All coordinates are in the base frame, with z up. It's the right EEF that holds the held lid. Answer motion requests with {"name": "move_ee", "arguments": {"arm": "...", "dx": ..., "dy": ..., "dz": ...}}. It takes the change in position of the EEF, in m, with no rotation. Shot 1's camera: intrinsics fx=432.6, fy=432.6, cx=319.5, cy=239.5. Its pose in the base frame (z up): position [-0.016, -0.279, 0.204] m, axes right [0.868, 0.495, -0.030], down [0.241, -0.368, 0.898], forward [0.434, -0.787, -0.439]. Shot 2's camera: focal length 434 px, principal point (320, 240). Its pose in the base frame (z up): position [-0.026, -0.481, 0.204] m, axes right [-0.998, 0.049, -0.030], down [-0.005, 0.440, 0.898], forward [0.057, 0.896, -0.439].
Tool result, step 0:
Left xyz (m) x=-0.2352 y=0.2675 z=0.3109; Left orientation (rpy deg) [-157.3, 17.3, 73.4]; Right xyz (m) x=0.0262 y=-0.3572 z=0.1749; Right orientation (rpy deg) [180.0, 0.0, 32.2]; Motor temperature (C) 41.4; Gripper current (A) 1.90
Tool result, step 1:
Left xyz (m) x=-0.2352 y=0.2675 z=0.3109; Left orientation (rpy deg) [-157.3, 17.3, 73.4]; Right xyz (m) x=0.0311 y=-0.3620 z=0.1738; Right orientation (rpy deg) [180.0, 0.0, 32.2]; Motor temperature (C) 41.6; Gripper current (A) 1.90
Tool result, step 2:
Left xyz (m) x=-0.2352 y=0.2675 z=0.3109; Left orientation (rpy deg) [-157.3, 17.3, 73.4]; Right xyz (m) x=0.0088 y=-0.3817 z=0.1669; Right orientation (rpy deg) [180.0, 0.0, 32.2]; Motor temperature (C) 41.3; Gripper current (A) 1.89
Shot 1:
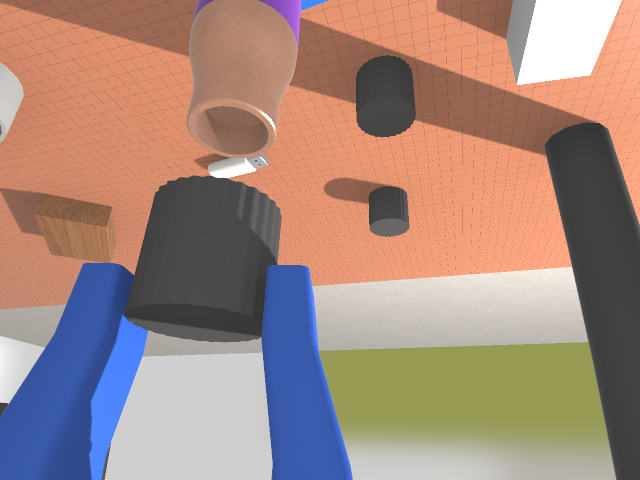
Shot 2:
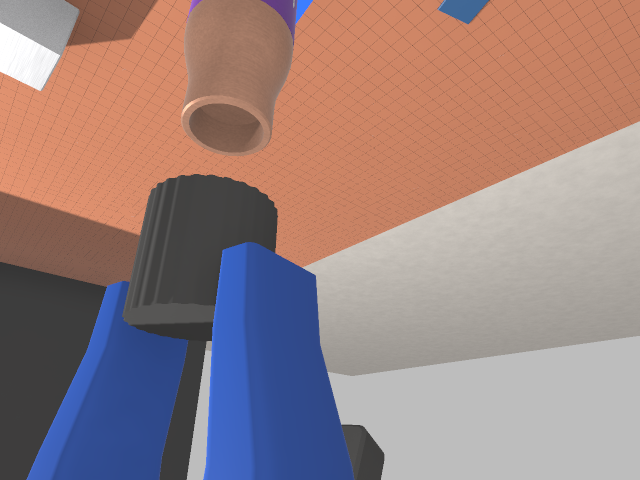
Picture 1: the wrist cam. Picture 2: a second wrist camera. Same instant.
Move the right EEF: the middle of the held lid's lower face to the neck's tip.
{"name": "move_ee", "arguments": {"arm": "right", "dx": 0.0002, "dy": -0.0001, "dz": -0.0273}}

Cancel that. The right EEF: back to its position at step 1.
{"name": "move_ee", "arguments": {"arm": "right", "dx": 0.0223, "dy": 0.0197, "dz": 0.0069}}

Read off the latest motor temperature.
41.3 C
